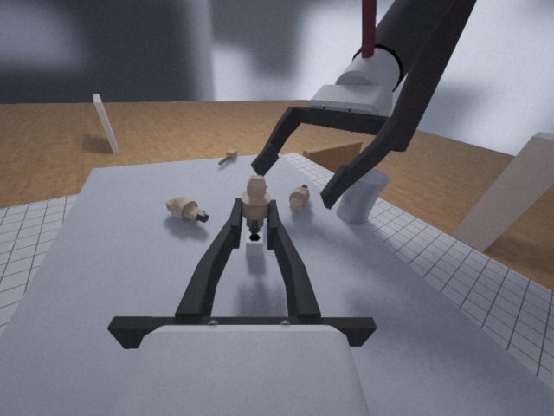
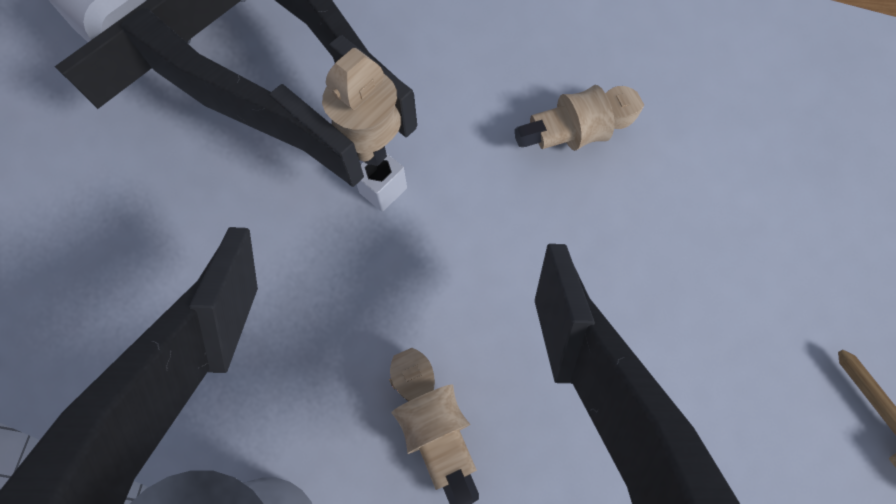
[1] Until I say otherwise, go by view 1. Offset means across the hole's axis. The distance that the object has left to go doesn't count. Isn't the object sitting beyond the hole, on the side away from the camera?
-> No
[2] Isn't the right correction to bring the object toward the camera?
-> No
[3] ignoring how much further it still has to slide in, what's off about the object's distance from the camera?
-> it's too close
